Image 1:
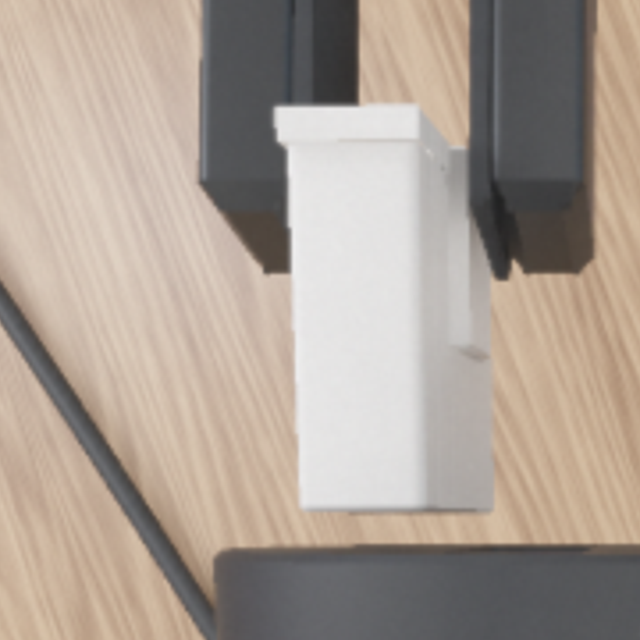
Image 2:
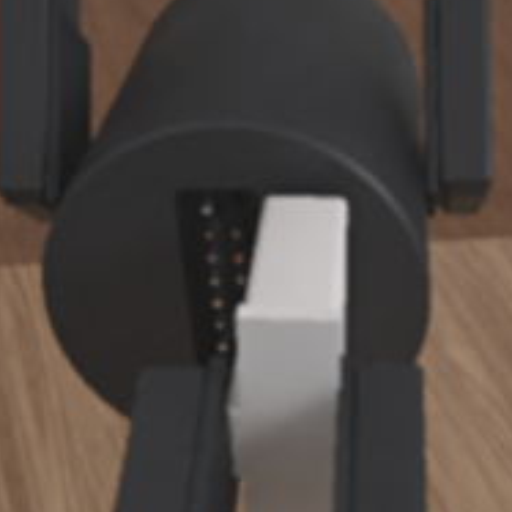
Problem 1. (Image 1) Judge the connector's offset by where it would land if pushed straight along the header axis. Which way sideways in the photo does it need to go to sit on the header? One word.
right
